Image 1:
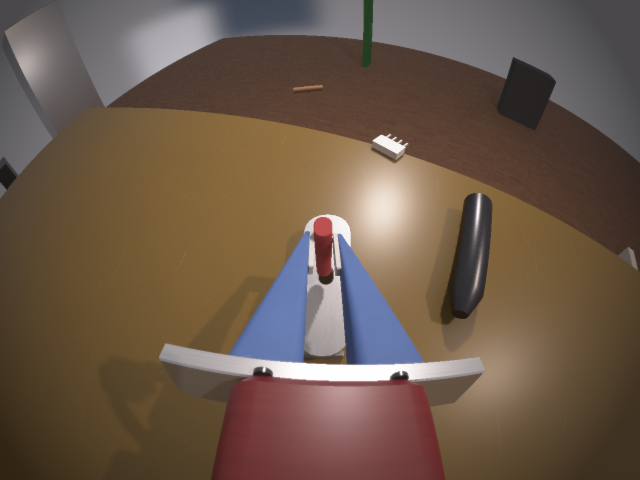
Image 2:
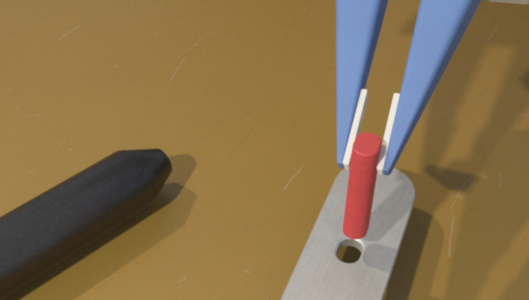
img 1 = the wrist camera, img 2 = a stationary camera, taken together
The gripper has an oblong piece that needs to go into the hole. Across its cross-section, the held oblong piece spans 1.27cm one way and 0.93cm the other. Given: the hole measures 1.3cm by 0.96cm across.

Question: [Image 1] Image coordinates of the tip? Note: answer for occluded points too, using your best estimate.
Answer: (324, 267)
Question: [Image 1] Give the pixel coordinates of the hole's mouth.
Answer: (325, 275)
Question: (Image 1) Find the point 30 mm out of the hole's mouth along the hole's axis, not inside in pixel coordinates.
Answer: (325, 251)
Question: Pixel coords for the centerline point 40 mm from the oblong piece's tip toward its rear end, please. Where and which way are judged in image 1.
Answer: (323, 229)
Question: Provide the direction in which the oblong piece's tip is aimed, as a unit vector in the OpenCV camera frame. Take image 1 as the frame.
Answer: [0.07, 0.57, 0.82]
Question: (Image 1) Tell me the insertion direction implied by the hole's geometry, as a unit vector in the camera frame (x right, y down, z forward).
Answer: [0.07, 0.55, 0.83]
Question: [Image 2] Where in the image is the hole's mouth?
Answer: (349, 249)
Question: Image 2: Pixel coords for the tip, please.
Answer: (355, 228)
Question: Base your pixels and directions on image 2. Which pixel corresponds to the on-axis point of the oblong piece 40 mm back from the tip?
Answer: (366, 149)
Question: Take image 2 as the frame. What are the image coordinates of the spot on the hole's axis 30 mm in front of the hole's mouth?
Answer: (357, 194)
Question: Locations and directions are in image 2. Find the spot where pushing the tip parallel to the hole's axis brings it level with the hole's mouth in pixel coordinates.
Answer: (352, 248)
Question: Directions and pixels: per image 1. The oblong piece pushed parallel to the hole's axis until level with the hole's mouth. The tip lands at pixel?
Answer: (324, 276)
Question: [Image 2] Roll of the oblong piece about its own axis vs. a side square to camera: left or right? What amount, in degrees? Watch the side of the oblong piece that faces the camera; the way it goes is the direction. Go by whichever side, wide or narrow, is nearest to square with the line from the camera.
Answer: Left, 10°
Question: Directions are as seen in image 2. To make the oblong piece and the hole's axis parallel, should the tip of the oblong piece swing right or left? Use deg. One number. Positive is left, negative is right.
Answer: 0
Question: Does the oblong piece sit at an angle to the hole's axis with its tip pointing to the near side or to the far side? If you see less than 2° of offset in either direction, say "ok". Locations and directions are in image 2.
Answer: ok
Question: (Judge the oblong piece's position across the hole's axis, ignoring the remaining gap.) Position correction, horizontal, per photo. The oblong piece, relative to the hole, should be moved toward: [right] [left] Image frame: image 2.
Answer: Left
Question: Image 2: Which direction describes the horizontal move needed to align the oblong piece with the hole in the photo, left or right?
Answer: Left
